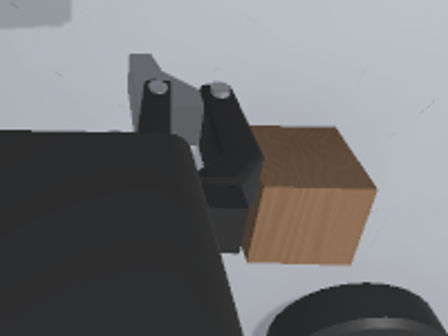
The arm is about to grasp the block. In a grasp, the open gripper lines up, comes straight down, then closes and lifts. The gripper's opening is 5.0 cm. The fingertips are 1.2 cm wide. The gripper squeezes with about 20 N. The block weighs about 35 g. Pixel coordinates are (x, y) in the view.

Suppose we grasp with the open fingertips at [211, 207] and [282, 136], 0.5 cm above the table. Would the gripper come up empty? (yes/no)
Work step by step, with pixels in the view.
Way in: a finger hits the block at [322, 195].
Answer: yes
